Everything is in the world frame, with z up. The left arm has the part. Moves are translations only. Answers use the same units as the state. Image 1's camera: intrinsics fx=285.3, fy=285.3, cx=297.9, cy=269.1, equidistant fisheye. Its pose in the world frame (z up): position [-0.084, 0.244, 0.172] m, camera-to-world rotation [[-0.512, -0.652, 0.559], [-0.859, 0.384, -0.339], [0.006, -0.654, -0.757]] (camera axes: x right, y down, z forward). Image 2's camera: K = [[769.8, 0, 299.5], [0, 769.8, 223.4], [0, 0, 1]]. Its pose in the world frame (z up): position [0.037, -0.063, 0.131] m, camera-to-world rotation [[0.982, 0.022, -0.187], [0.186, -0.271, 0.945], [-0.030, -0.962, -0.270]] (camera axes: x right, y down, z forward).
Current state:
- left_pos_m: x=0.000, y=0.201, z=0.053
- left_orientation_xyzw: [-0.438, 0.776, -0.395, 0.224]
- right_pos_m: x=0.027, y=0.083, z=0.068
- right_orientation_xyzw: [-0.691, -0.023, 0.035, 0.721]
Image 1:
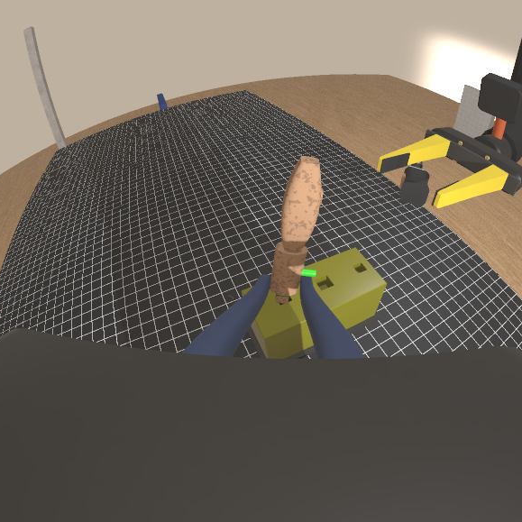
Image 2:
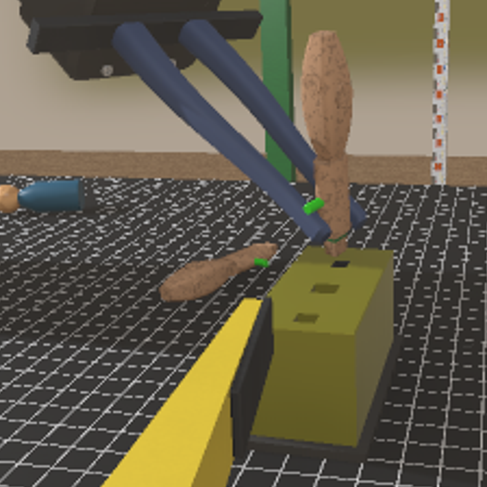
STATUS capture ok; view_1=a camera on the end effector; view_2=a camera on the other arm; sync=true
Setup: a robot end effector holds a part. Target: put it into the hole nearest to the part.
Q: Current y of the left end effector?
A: 0.201 m
